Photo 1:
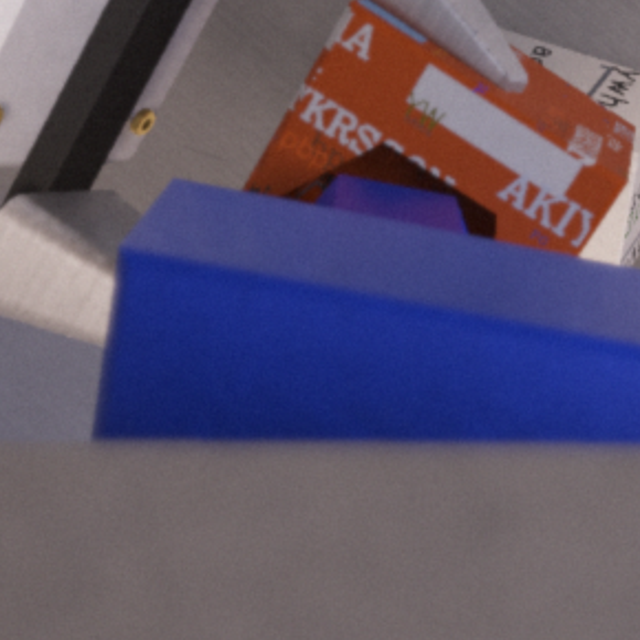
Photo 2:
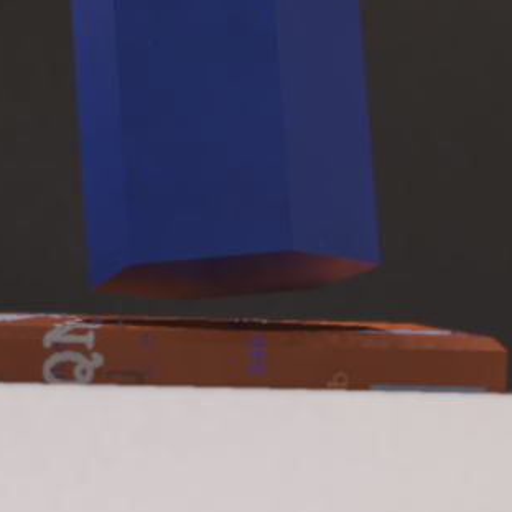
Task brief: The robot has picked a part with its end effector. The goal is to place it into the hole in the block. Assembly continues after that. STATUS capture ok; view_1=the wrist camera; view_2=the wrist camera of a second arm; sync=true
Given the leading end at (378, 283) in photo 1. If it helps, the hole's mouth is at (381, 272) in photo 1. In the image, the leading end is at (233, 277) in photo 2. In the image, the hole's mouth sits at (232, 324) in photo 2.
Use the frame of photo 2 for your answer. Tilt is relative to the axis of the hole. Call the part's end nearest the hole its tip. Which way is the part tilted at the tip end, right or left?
Right
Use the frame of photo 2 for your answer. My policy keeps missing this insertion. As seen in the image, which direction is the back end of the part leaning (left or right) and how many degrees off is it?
Left, 5 degrees
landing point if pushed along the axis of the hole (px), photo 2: (232, 324)
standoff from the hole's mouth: 5.0 mm
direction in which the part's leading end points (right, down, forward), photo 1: [-0.07, -0.30, 0.95]
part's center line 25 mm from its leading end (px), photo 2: (217, 53)
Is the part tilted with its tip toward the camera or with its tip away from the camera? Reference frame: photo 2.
It's tilted 8° with its tip toward the camera.
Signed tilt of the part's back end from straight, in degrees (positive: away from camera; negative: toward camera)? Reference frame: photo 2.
+8°
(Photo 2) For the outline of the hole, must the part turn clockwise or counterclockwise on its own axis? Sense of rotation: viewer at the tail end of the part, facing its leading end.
clockwise
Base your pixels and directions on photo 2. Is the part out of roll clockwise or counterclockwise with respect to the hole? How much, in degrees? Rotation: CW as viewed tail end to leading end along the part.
counterclockwise, 20°
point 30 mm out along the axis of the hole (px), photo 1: (339, 326)
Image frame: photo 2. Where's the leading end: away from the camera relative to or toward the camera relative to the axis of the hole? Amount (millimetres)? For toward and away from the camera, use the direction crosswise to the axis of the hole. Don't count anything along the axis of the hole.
away, 0.6 mm
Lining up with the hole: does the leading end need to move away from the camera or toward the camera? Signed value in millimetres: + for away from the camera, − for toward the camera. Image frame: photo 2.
-0.6
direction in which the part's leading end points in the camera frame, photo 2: [0.08, 0.99, -0.06]
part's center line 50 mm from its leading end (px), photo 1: (377, 388)
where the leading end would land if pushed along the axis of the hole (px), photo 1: (385, 275)
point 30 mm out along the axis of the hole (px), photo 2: (238, 42)
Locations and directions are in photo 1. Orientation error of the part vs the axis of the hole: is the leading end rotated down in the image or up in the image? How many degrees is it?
0°
